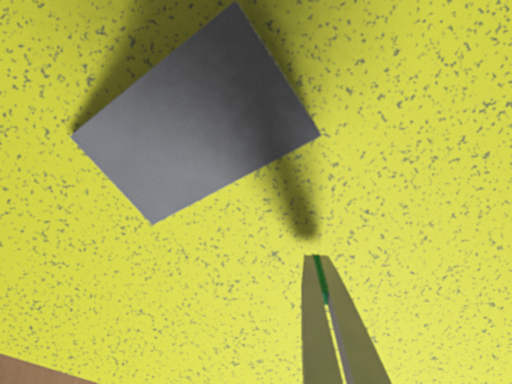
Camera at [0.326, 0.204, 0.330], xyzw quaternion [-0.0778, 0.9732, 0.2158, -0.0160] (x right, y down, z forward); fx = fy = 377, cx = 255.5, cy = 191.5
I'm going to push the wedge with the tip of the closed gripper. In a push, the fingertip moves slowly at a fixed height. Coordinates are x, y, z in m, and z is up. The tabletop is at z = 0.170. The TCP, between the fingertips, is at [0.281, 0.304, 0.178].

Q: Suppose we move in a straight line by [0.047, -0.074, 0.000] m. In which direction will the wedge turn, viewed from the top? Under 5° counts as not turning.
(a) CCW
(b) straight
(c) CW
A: a

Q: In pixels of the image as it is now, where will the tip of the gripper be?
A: [241, 90]

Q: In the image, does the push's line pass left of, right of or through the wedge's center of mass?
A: Right of it

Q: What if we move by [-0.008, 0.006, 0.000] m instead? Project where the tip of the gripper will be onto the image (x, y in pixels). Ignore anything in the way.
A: [327, 272]
